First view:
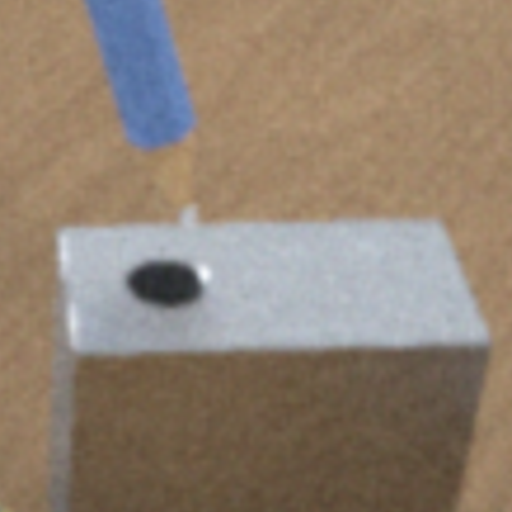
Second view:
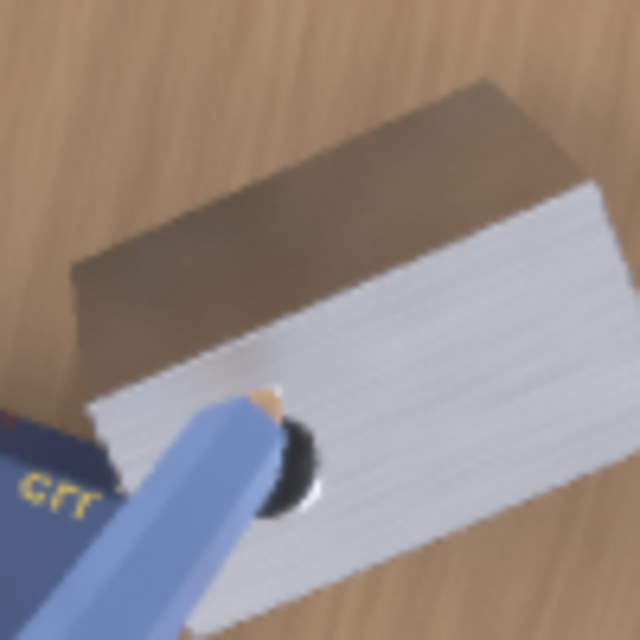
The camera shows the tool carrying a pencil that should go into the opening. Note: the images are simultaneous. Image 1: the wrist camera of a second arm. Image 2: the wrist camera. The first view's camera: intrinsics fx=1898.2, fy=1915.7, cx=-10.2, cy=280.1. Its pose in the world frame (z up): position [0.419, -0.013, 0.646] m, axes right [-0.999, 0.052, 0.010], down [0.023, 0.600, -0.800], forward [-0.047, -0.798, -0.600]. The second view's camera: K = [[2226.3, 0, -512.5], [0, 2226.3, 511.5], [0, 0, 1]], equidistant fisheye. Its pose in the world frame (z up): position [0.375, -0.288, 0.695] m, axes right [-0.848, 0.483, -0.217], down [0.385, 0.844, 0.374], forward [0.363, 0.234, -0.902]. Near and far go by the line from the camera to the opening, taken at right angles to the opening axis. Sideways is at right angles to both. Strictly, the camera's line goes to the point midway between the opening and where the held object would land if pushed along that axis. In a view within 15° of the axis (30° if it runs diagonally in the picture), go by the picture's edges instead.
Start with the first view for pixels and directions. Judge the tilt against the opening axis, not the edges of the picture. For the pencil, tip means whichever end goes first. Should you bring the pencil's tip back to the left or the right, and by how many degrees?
The left, 19°
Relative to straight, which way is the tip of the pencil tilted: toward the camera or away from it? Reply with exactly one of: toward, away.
toward
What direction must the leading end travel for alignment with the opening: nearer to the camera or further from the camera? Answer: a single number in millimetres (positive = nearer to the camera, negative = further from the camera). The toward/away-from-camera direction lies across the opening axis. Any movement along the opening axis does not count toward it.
8.3
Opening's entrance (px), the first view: (166, 280)
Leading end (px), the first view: (190, 229)
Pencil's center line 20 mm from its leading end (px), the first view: (151, 96)
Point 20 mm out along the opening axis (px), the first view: (177, 150)
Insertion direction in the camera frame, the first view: [-0.01, 0.80, 0.60]
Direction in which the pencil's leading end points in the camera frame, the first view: [0.30, 0.83, 0.48]
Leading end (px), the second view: (276, 390)
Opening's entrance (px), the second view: (265, 469)
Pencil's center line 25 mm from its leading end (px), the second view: (209, 485)
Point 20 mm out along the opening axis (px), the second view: (289, 552)
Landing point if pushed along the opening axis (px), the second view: (273, 381)
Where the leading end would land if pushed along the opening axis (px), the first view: (189, 244)
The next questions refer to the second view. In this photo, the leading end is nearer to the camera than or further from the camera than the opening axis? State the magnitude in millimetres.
Nearer, 8.1 mm
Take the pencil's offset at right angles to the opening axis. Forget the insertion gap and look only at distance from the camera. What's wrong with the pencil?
Too close to the camera.
